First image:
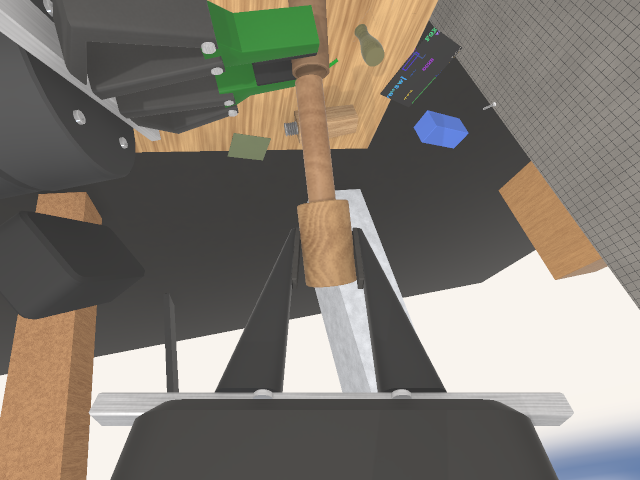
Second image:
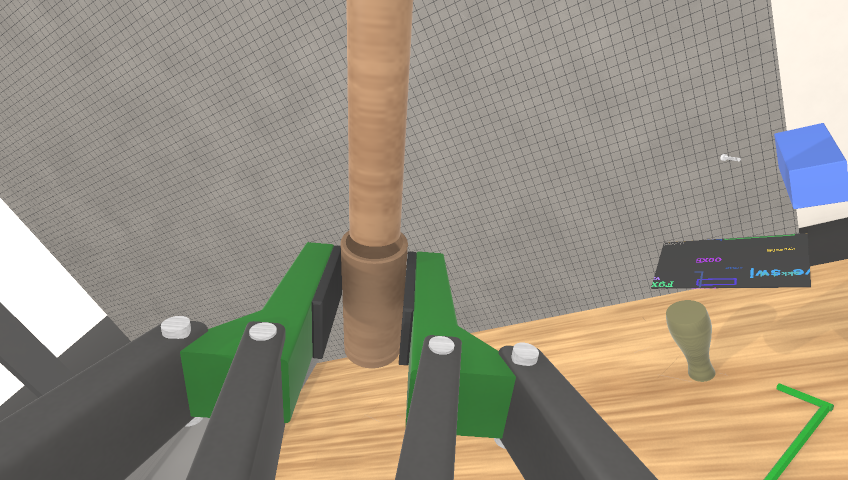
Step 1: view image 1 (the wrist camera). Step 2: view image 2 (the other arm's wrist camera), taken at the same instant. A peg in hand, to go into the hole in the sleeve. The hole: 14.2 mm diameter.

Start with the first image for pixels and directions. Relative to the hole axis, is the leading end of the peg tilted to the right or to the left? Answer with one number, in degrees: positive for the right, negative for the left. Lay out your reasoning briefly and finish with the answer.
Leading end at (308, 81)
50 mm back along its center line: (321, 192)
If it were straight, that would be at (315, 193)
The difference has a component of 6.4 px to the right
At about 2.22 px/mm, that's 6.4 / 2.22 = 2.9 mm
Its tail end leans asin(2.9 / 50) = 3° that way, so its leading end points to the left
Answer: -3
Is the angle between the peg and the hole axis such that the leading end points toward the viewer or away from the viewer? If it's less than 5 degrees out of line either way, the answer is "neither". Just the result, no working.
neither
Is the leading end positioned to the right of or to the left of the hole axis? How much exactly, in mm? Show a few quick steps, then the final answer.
Leading end at (308, 81), hole at (311, 73)
Gap along the axis ≈ 3.6 mm
Pushed straight in, it lands at (308, 73)
Its miss has a component of 2.9 px to the left
Scale that way ≈ 2.24 px/mm
Offset = 2.9 / 2.24 = 1.3 mm
Answer: Left, 1.3 mm
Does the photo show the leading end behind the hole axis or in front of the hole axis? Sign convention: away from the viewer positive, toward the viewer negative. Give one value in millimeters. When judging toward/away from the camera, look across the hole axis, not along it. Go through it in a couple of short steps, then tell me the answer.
The first image: leading end at (308, 81), hole at (311, 73)
The second image: leading end at (375, 232), hole at (374, 241)
Let g be the gap along the axis, d the offset away from the first image's camera, and s the offset to the right in the first image
s ≈ -1.3 mm
In the first image it looks 3.2 mm out along the axis: 0.9 g + 0.44 d = 3.2
In the second image it looks 0.1 mm across the axis (right is positive): 1.0 d - 0.03 s = 0.1
Solving: g = 3.5 mm, d = 0.1 mm
Answer: 0.1
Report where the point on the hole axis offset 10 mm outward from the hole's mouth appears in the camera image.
(312, 95)
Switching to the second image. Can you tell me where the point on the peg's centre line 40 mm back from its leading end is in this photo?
(378, 60)
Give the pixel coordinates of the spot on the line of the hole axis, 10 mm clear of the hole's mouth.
(375, 207)
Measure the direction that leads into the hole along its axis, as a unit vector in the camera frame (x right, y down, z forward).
[-0.07, 0.81, 0.58]
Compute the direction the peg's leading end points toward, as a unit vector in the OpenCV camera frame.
[-0.07, 0.84, 0.54]
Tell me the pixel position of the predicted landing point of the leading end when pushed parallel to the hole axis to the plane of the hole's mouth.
(374, 244)
